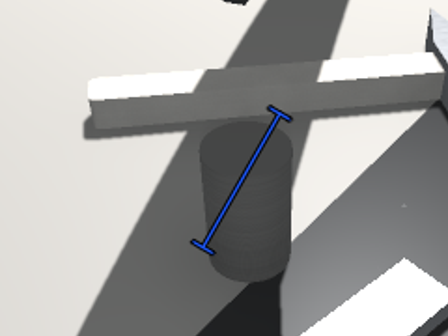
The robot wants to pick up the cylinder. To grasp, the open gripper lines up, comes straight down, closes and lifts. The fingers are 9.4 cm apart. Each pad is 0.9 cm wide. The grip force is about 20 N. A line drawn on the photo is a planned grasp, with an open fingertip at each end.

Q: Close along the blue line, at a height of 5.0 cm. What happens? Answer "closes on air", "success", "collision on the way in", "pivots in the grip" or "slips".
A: success
